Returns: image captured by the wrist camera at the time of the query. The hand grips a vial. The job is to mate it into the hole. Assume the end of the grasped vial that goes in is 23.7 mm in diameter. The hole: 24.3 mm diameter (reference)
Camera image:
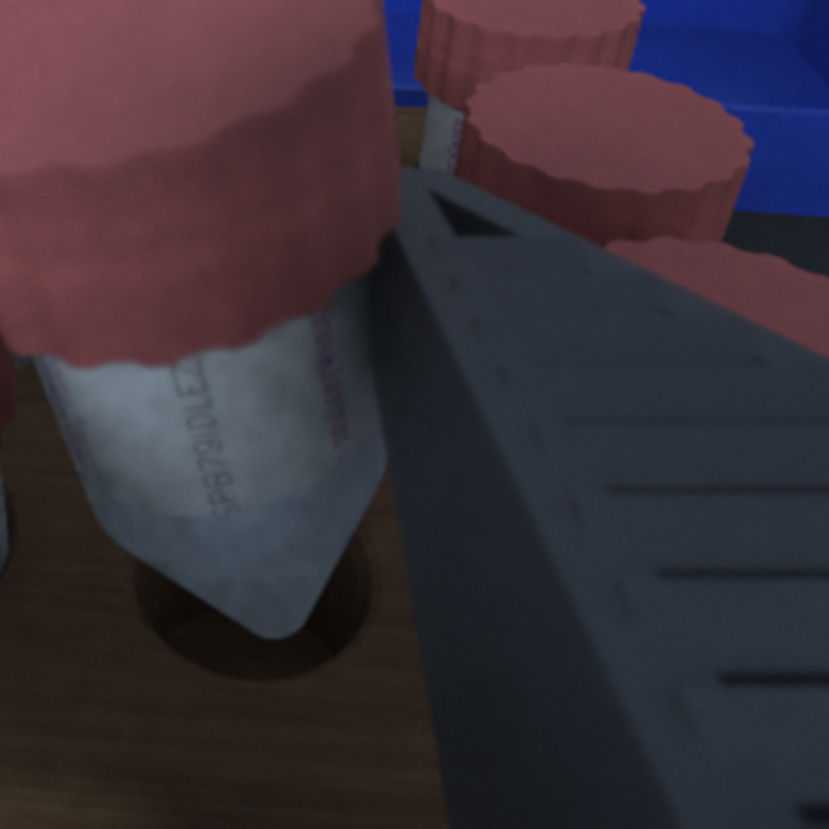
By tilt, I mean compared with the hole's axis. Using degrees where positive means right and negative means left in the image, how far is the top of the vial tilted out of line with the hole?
-11.5°

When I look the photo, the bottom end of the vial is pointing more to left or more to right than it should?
right

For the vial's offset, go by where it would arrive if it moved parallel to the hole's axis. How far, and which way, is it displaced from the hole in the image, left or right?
2.5 mm right

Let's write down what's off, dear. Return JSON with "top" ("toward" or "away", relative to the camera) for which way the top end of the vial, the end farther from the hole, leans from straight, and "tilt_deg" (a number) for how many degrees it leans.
{"top": "toward", "tilt_deg": 1.7}

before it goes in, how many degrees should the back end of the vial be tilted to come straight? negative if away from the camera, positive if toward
-1.7°

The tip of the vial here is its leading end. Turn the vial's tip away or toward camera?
toward

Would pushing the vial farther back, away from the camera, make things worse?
No

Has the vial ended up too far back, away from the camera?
No

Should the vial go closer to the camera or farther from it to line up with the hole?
Farther
